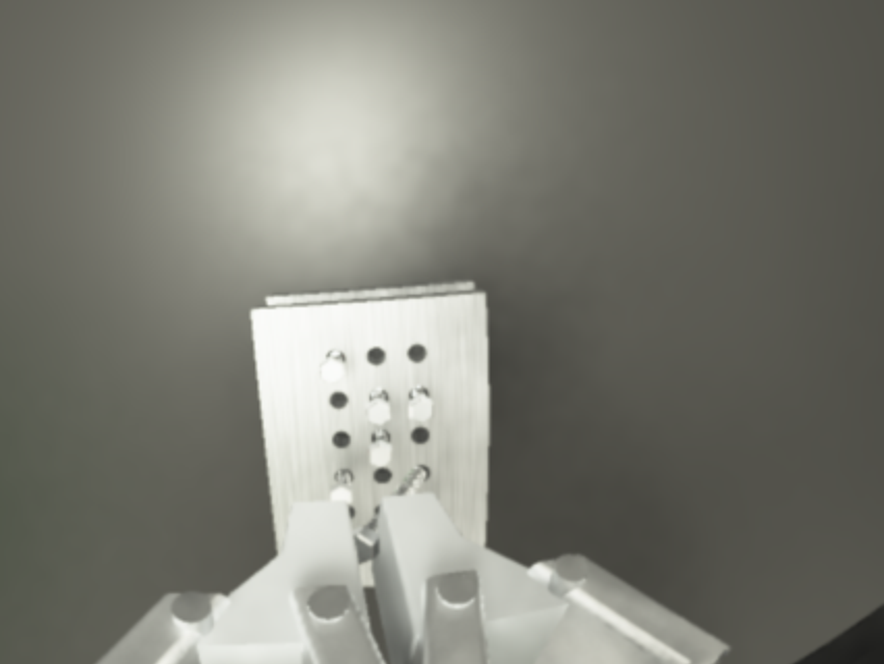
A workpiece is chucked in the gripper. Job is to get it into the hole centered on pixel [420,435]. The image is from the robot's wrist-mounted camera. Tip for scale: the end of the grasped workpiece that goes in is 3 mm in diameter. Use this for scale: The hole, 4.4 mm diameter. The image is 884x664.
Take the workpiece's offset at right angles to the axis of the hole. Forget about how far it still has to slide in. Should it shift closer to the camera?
No
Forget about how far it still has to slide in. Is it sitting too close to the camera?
Yes
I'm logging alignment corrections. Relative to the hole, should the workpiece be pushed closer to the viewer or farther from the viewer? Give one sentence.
It should be pushed farther from the viewer.
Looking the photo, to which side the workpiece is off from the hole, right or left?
Left
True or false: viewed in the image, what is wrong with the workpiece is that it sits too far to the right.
False
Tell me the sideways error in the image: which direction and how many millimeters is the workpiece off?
Left, 1.3 mm
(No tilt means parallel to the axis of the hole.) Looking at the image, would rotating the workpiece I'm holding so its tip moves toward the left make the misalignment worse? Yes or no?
No
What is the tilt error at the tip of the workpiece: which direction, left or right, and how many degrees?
Right, 20°
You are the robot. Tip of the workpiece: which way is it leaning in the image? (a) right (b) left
a
